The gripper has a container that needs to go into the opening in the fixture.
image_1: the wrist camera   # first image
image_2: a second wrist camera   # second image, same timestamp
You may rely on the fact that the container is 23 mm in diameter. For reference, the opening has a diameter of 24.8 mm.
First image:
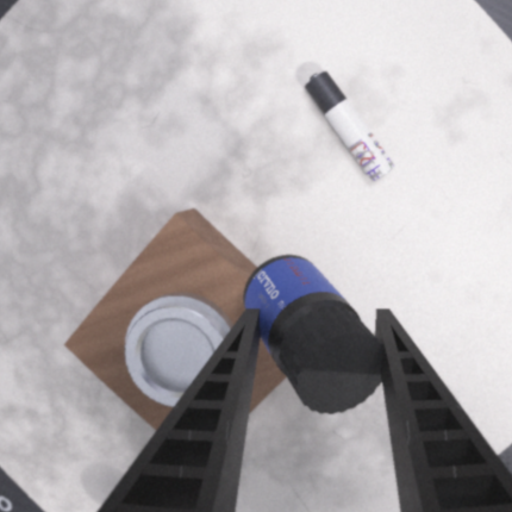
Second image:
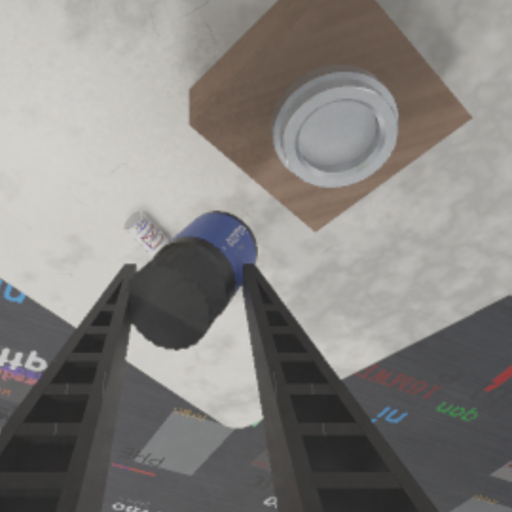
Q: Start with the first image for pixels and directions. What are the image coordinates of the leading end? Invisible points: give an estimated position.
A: (280, 289)
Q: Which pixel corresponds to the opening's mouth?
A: (175, 358)
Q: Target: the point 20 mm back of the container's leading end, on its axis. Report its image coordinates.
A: (306, 325)
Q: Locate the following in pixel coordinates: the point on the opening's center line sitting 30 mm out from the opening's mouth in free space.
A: (149, 391)
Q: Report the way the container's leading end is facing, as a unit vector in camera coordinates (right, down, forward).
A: [-0.37, -0.35, 0.86]
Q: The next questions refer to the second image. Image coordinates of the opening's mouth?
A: (340, 140)
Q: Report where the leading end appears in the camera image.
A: (223, 244)
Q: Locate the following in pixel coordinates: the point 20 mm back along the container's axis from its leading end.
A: (199, 270)
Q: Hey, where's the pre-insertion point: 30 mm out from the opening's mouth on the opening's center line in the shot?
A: (368, 195)
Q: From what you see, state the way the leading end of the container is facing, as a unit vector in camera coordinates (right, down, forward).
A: [0.37, -0.26, 0.89]
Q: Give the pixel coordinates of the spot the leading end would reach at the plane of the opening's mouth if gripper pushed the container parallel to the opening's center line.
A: (220, 211)
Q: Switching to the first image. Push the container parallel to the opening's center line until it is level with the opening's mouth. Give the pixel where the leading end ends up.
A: (284, 278)
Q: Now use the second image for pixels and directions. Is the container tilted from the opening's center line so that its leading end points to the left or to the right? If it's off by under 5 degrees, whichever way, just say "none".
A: right
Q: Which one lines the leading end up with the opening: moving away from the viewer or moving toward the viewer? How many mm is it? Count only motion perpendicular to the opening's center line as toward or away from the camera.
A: toward, 15 mm
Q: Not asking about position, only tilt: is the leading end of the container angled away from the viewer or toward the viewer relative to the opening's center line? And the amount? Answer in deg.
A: away, 23 degrees
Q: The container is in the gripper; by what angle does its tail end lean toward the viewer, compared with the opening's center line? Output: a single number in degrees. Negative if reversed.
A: 23
